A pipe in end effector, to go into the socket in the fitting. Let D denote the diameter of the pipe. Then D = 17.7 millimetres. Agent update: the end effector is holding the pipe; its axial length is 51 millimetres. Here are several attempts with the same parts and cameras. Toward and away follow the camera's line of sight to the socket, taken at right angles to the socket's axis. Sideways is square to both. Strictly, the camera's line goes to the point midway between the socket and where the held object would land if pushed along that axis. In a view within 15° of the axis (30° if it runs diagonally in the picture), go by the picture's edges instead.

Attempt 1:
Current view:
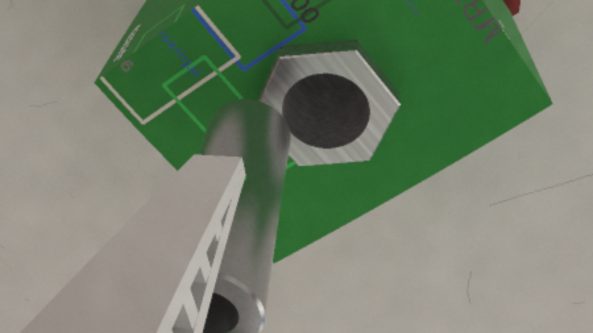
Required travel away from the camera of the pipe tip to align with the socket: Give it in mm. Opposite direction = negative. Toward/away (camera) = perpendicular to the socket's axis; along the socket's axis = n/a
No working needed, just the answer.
0.5
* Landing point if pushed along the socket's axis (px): [256, 99]

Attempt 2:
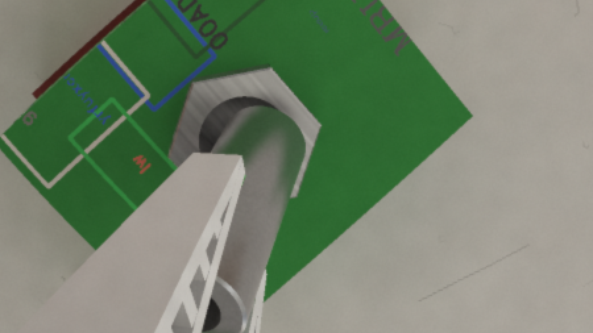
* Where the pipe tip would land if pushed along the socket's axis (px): [262, 138]

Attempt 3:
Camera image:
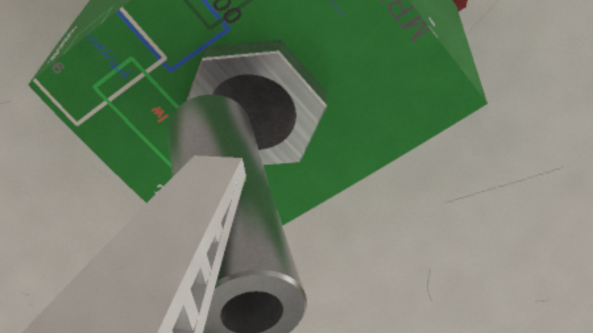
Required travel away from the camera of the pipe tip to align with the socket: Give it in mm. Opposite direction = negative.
1.8
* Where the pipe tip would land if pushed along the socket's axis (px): [218, 97]

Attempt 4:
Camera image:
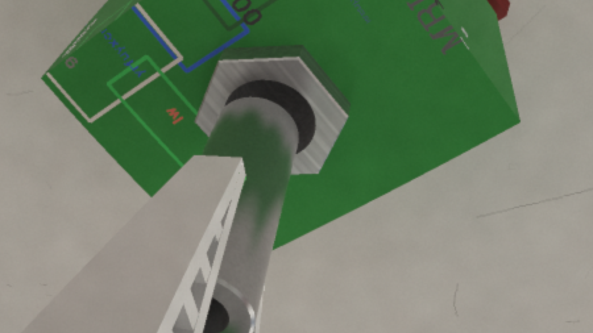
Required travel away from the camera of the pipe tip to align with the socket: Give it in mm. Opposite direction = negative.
-0.8
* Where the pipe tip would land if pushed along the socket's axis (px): [261, 121]

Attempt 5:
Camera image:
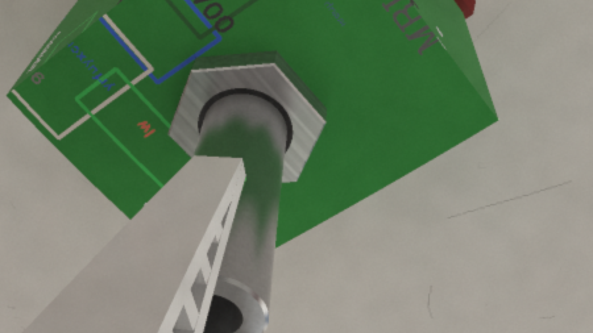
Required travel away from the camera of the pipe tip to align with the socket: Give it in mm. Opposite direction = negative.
0.0
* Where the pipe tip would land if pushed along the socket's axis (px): [245, 129]

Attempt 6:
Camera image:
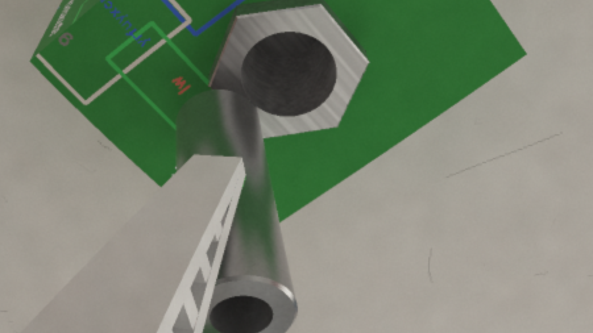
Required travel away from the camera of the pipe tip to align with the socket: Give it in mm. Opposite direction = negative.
-9.1
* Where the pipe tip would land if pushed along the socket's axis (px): [218, 114]

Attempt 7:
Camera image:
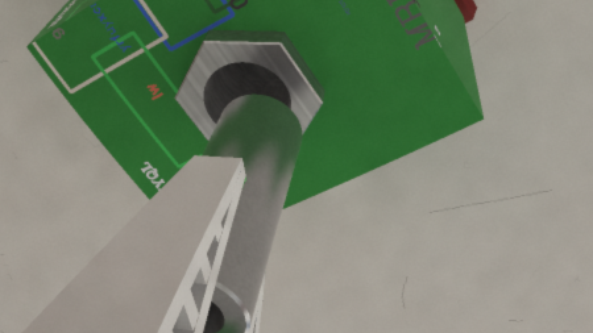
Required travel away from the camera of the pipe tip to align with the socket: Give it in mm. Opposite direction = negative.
2.4
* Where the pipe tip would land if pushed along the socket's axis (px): [269, 99]

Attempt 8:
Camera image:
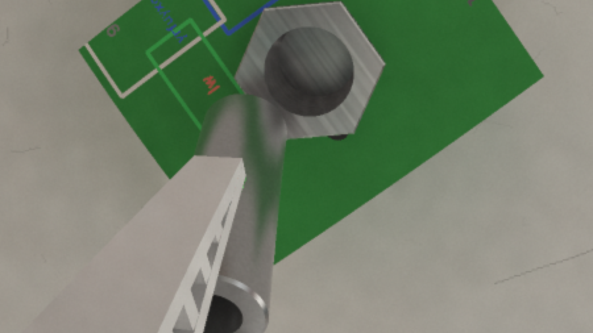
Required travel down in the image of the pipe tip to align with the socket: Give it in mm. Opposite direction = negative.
-10.5
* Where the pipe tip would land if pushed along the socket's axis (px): [253, 118]
